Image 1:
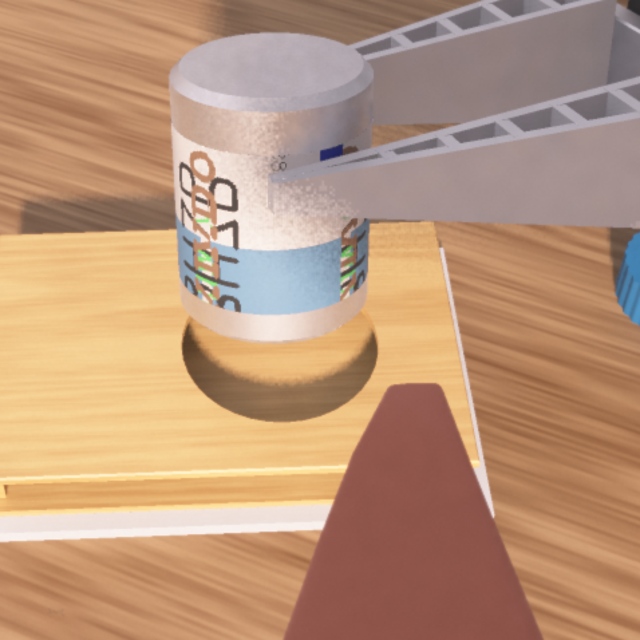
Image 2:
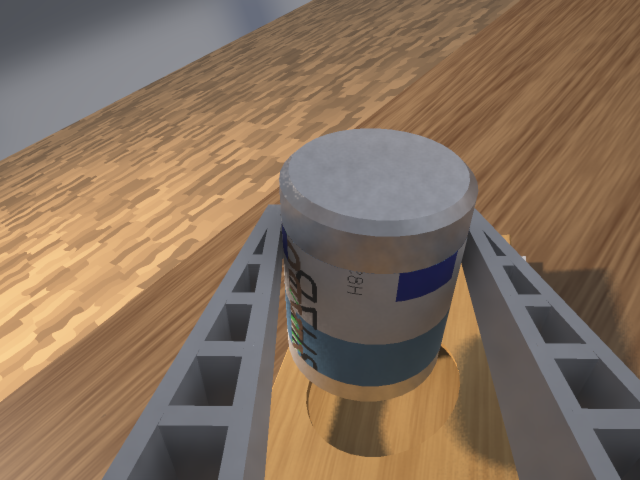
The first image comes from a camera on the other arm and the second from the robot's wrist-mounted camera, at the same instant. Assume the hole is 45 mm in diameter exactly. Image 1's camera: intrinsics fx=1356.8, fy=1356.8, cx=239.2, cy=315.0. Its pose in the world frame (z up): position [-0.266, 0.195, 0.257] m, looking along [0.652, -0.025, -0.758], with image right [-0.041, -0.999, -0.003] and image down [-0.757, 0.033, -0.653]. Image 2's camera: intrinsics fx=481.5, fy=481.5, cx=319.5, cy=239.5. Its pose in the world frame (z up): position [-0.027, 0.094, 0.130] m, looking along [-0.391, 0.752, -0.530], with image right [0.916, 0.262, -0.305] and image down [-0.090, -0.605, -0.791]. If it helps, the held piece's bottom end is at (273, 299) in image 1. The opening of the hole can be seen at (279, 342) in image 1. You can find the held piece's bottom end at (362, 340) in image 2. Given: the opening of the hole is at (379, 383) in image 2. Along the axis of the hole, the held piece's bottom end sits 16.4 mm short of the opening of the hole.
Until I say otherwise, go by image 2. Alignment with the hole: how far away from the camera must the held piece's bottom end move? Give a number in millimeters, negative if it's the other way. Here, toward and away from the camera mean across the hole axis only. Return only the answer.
-2.1
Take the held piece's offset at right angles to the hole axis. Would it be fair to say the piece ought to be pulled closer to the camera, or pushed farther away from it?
pulled
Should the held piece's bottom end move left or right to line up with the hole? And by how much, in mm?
Right, 0.2 mm
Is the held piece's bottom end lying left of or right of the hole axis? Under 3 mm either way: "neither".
neither
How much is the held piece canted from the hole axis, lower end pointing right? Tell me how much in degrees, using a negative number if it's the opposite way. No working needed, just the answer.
-17
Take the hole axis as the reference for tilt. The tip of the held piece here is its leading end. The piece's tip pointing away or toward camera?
away
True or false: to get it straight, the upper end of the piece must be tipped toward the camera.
False
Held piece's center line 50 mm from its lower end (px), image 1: (271, 83)
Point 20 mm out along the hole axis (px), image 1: (281, 284)
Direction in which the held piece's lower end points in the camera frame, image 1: [0.02, 0.86, 0.51]
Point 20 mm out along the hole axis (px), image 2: (361, 335)
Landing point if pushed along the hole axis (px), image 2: (377, 378)
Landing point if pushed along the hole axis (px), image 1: (272, 347)
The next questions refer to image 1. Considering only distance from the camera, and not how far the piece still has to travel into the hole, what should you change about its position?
Move it farther from the camera
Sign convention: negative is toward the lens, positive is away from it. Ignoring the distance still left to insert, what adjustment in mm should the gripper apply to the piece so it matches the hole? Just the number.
1.3
